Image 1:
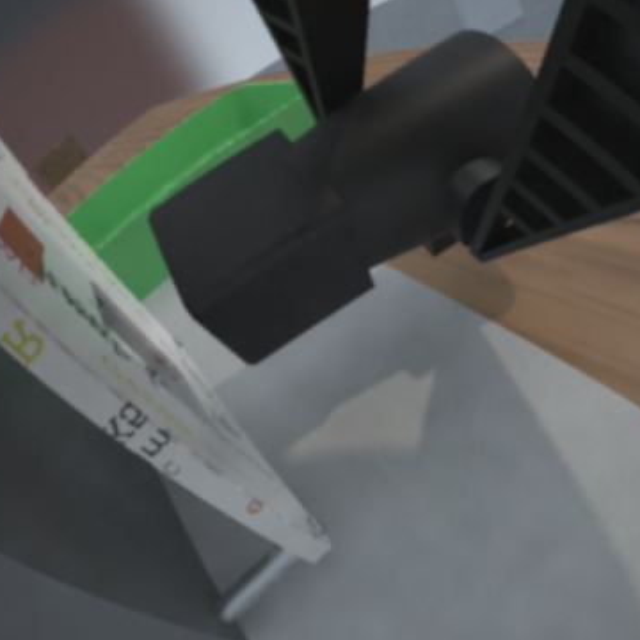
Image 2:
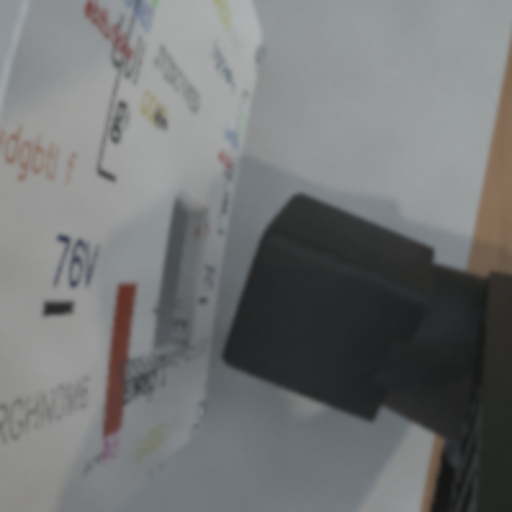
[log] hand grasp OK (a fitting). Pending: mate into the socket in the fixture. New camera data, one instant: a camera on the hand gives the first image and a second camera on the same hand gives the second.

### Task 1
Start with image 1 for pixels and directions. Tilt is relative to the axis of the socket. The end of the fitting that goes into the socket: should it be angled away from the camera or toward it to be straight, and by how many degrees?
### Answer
Toward the camera, 12°
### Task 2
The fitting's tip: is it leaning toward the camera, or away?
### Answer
away
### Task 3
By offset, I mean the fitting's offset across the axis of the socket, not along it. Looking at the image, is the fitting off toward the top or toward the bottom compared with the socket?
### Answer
It's off toward the top of the image.
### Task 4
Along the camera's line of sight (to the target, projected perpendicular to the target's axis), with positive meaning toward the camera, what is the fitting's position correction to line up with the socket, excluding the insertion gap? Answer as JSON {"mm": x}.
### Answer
{"mm": 3}
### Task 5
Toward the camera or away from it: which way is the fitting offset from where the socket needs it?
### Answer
Away
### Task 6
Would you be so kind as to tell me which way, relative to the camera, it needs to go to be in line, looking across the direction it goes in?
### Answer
Toward the camera
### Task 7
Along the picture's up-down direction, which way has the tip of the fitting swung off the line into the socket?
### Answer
Upward
